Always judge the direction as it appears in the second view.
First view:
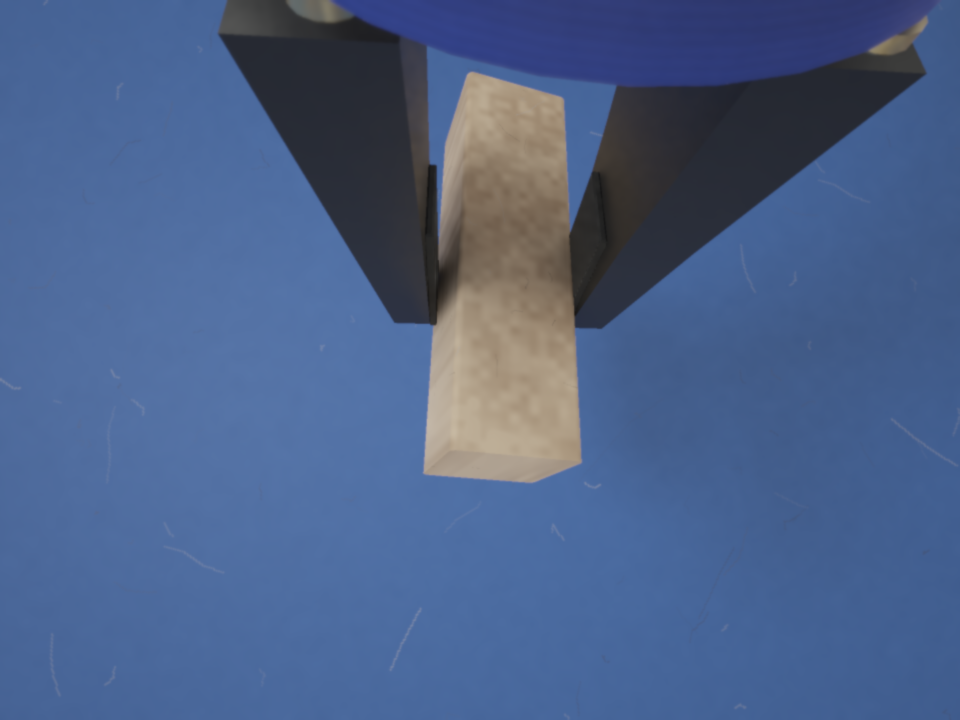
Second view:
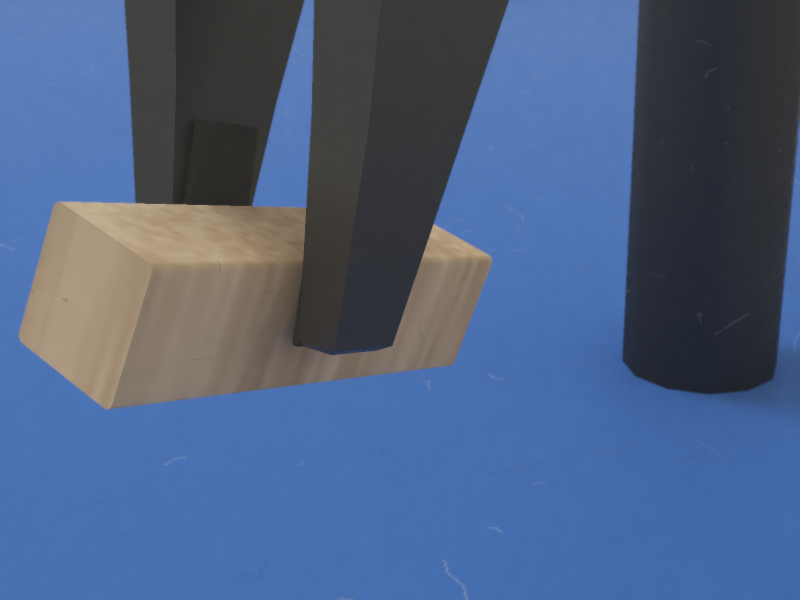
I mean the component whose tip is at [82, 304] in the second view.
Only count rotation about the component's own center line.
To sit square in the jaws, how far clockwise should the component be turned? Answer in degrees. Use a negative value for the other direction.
-13
